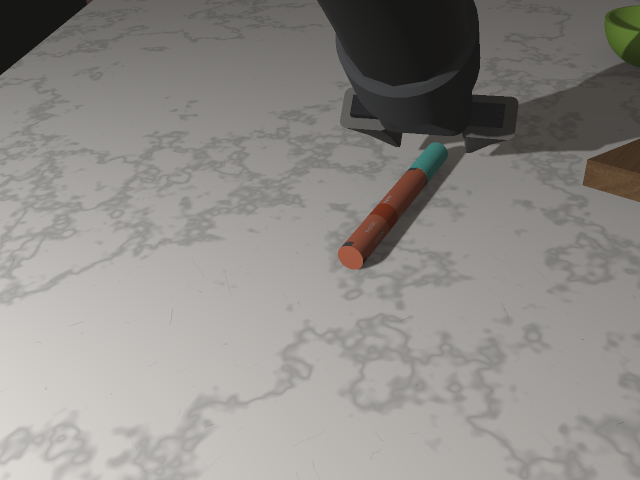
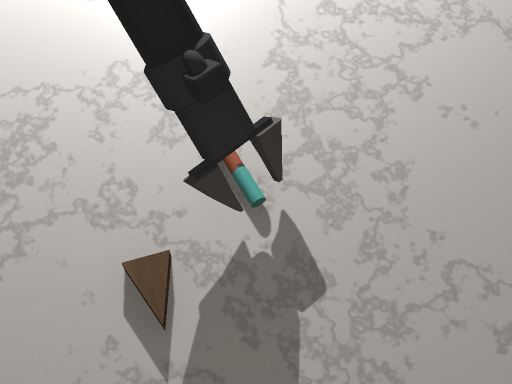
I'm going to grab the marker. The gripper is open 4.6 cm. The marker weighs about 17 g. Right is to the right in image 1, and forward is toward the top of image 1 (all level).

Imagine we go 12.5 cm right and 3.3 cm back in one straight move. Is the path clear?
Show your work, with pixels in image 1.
Path of the gripper's tip: [433, 141] to [631, 153]
Height above the table: 1.8 cm to 1.8 cm
After 1.9 cm, a finger hits the marker at [426, 148].
Answer: No
